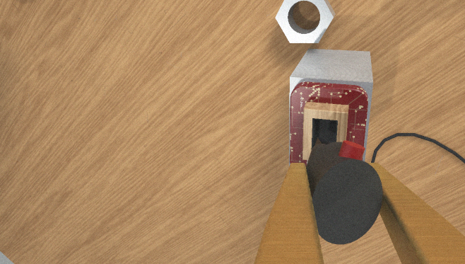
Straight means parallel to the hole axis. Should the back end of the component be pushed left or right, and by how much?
Left, 13°
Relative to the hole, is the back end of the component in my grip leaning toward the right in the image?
Yes
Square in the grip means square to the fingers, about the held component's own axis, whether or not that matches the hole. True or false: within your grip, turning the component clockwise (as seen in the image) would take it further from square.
True
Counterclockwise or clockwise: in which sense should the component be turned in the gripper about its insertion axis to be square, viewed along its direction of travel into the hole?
Counterclockwise
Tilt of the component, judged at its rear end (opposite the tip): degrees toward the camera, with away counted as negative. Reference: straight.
17°
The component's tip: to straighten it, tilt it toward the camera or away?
Toward, by 17°.
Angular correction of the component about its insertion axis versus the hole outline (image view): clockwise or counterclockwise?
counterclockwise
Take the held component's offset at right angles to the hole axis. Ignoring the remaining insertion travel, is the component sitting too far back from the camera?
Yes.
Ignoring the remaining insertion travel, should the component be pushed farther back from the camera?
No.
